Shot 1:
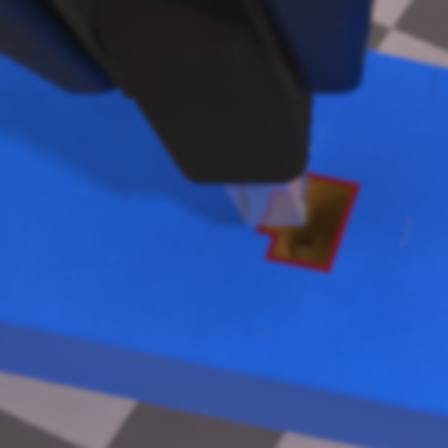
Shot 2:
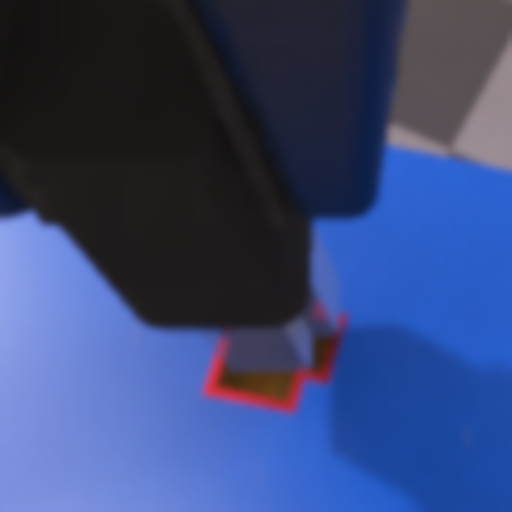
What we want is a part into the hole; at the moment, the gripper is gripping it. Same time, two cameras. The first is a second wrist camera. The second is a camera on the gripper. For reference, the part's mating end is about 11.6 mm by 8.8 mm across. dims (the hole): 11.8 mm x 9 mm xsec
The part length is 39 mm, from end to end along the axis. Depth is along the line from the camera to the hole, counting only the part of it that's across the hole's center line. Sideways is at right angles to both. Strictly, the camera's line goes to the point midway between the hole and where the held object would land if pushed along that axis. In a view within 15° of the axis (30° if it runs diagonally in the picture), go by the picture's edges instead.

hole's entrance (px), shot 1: [313, 220]
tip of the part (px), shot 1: [280, 182]
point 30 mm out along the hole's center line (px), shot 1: [266, 82]
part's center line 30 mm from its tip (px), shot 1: [211, 33]
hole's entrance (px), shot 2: [269, 335]
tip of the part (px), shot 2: [274, 309]
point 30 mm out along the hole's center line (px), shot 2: [157, 190]
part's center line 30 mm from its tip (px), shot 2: [164, 125]
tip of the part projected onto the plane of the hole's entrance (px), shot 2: [298, 342]
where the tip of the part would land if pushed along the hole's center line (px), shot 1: [292, 215]
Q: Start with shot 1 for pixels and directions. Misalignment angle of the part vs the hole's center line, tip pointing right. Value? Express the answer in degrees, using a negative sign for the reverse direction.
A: +2
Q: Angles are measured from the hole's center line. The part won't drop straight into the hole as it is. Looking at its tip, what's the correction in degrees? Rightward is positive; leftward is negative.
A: -2°
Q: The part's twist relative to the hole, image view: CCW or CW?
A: CCW
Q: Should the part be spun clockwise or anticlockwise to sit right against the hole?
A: clockwise
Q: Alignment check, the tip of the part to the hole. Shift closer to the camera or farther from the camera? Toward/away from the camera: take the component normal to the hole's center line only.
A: closer
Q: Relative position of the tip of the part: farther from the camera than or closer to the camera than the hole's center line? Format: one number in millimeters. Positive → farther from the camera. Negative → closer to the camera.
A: +1.7
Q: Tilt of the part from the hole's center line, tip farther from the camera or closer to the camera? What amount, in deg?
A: farther, 2 degrees
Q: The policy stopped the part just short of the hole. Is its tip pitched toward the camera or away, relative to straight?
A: Its tip is pitched away from the camera.
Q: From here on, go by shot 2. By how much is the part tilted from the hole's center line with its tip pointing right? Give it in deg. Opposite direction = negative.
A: -1
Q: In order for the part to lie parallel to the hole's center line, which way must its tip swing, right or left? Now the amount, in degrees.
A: right, 1 degree
